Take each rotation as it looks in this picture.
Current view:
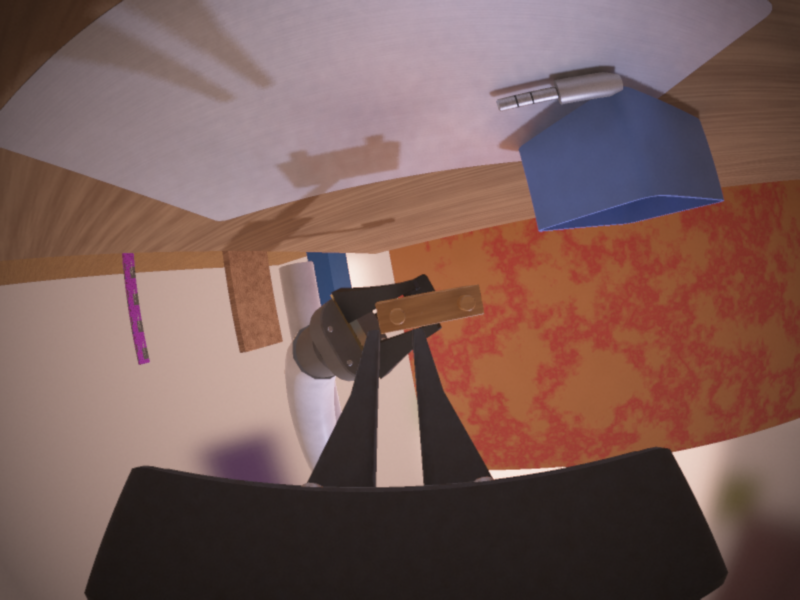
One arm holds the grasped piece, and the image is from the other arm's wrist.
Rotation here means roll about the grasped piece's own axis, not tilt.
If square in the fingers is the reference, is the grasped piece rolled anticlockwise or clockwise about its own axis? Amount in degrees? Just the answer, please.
19° clockwise
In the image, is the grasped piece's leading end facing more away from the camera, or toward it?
toward
